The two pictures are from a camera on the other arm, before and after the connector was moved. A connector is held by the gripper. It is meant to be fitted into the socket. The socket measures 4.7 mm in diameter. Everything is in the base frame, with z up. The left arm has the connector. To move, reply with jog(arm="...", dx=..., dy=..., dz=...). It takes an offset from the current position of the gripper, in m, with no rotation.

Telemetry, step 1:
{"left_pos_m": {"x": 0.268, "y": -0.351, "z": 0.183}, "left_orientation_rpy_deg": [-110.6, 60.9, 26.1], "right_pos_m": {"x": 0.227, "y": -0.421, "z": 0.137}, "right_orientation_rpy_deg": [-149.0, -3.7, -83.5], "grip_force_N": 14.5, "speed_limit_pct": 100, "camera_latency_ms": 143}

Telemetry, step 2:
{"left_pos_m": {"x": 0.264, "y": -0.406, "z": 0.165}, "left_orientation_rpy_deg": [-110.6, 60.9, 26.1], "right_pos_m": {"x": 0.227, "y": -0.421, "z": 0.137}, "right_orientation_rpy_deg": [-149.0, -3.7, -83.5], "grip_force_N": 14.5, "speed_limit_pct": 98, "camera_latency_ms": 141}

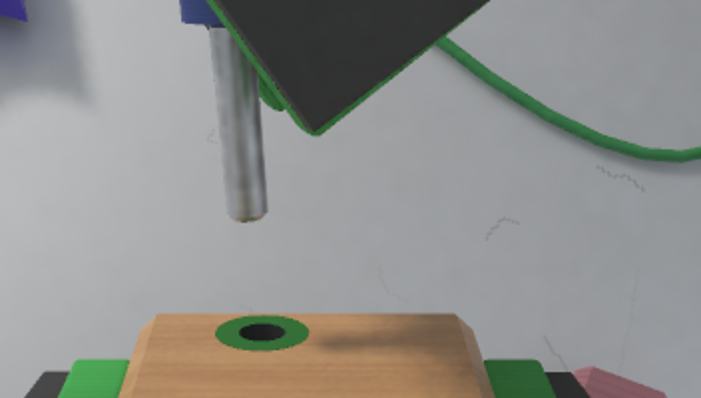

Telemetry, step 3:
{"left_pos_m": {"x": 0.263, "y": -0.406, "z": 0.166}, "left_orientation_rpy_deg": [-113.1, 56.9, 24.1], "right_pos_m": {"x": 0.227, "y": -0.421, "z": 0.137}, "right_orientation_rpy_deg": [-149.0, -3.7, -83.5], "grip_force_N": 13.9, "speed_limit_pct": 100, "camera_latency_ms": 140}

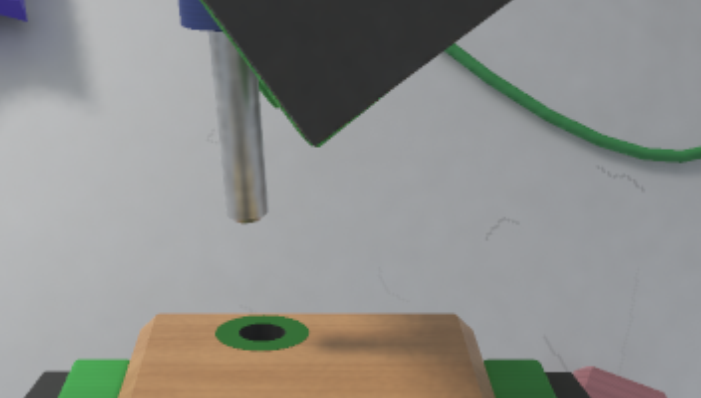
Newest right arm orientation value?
[-149.0, -3.7, -83.5]

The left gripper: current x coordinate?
0.263
